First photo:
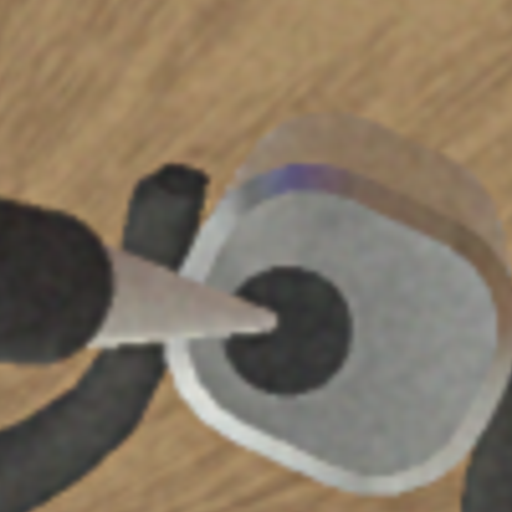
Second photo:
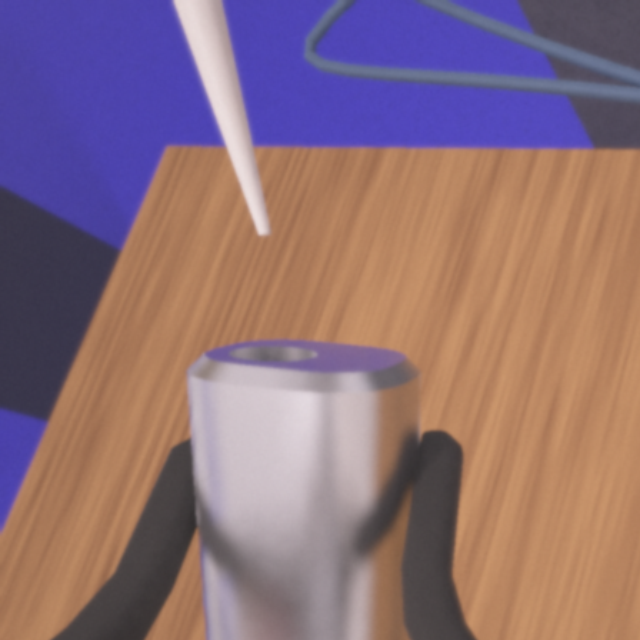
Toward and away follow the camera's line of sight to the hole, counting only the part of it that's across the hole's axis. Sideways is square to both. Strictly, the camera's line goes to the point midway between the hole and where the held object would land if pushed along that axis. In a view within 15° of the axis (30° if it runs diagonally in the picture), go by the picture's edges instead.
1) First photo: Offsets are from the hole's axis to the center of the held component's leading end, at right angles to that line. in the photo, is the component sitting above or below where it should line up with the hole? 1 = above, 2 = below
1
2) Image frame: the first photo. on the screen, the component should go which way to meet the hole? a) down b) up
a
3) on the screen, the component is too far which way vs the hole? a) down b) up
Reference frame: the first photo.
b
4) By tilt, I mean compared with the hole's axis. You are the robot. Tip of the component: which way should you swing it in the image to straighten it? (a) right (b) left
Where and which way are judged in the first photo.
b
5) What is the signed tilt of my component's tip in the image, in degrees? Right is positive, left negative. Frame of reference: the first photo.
14°
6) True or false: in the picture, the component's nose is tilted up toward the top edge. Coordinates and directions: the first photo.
False
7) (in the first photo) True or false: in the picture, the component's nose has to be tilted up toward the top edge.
True
